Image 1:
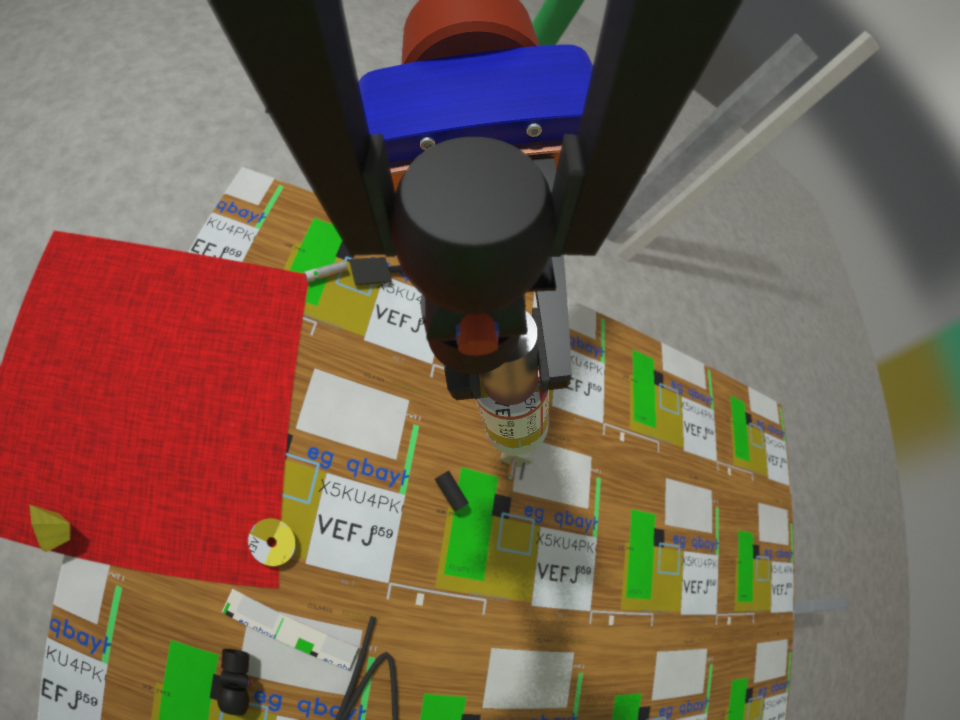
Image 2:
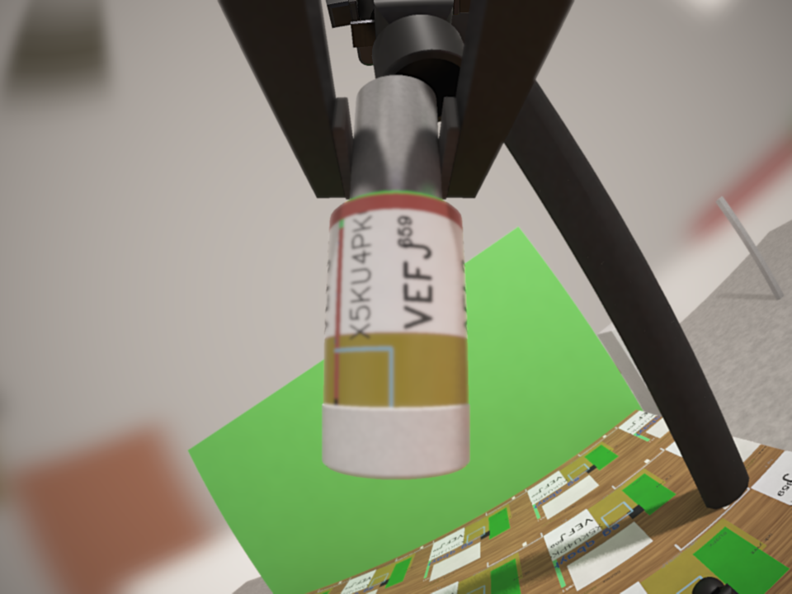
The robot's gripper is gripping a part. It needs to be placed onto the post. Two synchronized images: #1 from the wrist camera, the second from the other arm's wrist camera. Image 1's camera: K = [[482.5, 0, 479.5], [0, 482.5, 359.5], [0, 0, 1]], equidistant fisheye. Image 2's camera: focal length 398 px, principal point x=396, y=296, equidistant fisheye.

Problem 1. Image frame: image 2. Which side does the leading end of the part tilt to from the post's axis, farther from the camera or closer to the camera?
closer
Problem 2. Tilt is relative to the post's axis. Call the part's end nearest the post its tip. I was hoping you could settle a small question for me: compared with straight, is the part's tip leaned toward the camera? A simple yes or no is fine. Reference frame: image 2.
Yes
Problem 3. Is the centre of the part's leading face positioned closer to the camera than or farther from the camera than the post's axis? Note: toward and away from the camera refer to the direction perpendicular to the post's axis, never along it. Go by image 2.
farther
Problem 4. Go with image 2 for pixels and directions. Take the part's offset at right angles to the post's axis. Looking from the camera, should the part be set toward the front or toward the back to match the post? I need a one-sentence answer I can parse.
It should be set toward the front.
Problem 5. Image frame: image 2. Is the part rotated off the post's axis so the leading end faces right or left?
right
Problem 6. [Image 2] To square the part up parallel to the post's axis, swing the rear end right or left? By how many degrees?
right, 7 deg
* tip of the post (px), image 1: x=503, y=332
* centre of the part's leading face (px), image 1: x=473, y=330
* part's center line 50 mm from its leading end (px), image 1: x=473, y=186
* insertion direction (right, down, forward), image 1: [0.12, 0.45, 0.88]
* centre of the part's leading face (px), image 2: x=428, y=90
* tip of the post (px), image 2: x=396, y=102
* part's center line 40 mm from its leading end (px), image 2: x=403, y=4
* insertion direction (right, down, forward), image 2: [0.00, 0.98, -0.22]
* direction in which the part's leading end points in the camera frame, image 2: [0.12, 0.93, -0.34]
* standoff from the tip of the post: 4 mm
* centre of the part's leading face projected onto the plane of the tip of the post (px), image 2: x=429, y=106
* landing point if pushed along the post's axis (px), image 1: x=475, y=340
